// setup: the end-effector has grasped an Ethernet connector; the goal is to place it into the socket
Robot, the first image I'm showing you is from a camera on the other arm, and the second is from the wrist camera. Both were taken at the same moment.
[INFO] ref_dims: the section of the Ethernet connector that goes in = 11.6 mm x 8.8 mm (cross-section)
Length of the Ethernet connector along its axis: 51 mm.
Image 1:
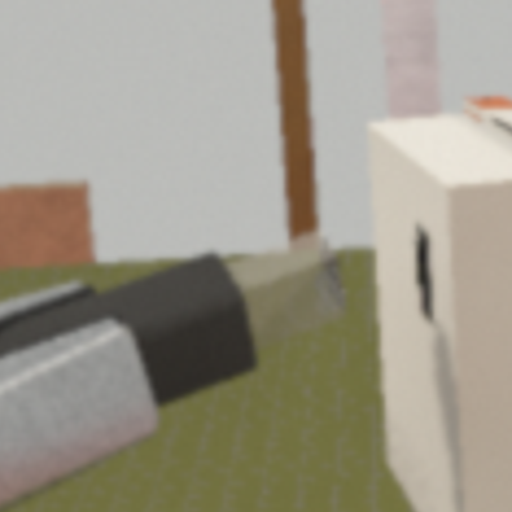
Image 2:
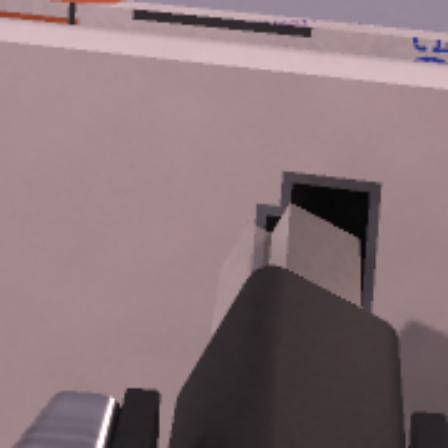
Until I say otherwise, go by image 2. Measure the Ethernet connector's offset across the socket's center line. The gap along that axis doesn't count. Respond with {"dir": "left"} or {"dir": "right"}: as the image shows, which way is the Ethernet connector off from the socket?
{"dir": "left"}
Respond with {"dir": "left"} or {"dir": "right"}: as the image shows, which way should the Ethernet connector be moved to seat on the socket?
{"dir": "right"}
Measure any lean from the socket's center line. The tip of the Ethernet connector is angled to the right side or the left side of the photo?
It is angled to the left side.
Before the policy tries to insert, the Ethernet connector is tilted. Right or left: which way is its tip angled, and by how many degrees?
Left, 8 degrees
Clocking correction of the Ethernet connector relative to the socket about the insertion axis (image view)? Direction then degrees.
CCW 25 deg
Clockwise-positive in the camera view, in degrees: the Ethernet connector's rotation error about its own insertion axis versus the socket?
25°
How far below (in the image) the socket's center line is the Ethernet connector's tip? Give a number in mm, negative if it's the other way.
-1.4
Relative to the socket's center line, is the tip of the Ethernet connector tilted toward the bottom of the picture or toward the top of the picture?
up
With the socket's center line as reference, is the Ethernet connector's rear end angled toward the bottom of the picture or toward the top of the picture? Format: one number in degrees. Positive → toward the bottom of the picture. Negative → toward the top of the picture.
14
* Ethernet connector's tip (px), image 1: (333, 272)
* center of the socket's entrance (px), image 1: (425, 274)
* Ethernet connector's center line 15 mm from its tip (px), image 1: (237, 309)
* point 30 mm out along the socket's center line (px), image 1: (219, 295)
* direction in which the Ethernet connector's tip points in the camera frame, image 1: [0.90, -0.34, 0.29]
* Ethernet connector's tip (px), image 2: (292, 273)
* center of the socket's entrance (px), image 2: (326, 253)
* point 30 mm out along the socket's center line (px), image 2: (267, 350)
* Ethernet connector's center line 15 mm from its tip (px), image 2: (286, 370)
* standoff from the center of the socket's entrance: 13.3 mm
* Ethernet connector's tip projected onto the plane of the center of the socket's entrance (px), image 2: (315, 237)
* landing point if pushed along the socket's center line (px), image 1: (423, 263)
